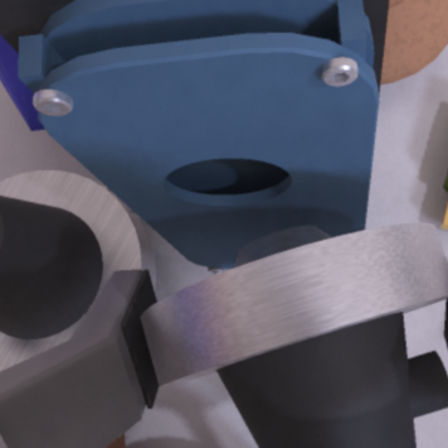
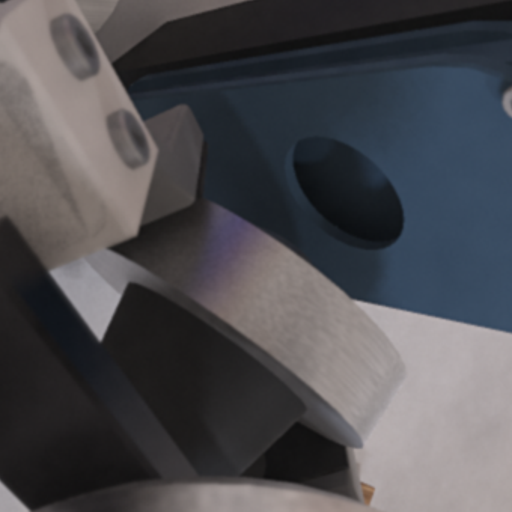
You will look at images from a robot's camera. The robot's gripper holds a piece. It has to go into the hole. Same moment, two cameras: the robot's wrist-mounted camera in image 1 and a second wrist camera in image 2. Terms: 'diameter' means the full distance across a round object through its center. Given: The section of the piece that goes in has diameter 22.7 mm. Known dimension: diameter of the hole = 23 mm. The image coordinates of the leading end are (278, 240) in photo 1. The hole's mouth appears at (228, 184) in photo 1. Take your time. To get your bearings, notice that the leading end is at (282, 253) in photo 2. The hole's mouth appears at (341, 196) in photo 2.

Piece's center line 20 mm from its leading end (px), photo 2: (217, 345)

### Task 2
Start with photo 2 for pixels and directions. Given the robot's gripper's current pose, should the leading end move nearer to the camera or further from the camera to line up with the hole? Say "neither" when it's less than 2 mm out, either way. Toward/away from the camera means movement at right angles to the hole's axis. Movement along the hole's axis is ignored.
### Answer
Nearer

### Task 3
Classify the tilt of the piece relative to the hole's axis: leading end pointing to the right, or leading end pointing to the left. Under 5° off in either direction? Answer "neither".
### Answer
Left

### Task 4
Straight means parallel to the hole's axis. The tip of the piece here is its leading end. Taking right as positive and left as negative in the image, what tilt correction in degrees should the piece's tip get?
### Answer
7°

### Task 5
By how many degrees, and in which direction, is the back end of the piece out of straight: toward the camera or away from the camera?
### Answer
12°, away from the camera

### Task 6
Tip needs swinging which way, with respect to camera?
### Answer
Away from the camera.
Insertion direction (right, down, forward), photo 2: [0.63, -0.66, 0.40]
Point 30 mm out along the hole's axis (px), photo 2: (225, 322)
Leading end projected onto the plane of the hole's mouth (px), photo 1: (275, 201)
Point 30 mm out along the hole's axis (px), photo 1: (237, 351)
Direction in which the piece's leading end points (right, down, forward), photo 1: [-0.30, -0.95, 0.12]
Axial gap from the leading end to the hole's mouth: 8.0 mm
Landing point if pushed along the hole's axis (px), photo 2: (308, 225)
